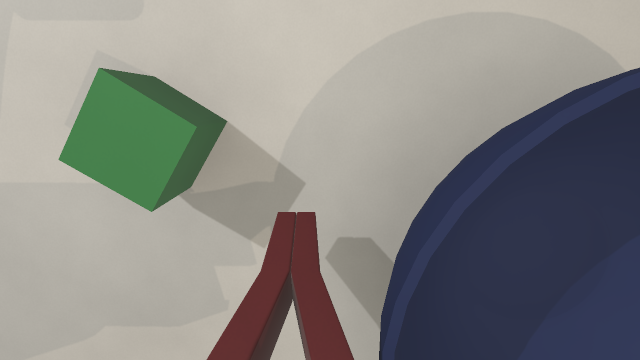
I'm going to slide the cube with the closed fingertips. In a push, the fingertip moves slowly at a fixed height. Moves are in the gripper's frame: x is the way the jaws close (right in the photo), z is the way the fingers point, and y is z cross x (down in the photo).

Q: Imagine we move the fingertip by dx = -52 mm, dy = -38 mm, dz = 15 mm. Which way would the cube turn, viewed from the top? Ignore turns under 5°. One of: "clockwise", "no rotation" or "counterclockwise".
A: counterclockwise
